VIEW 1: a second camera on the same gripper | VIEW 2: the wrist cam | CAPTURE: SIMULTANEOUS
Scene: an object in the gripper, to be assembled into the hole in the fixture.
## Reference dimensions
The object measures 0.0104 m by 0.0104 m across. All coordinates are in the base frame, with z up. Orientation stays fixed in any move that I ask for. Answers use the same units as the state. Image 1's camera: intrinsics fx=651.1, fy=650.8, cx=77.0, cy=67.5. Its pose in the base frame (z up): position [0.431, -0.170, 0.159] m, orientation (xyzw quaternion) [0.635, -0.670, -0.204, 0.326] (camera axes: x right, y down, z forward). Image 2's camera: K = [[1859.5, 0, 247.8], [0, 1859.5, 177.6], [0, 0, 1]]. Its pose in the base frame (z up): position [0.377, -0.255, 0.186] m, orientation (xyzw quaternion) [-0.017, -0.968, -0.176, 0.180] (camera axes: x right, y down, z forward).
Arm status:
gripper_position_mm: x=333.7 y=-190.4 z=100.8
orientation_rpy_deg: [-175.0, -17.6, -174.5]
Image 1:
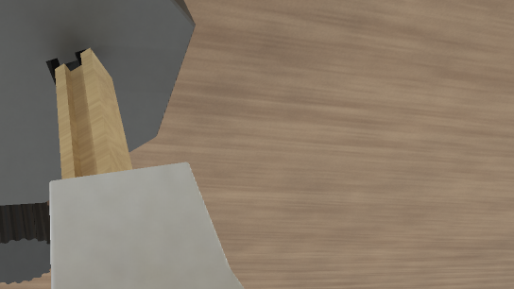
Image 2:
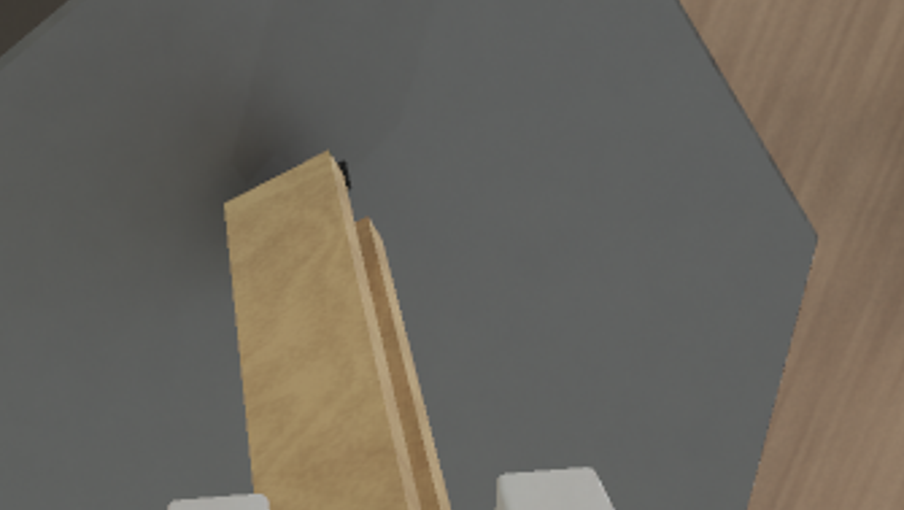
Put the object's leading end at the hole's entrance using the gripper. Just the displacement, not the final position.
x=-1.6 y=2.6 z=-3.3
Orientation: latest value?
[-175.0, -17.6, -174.5]
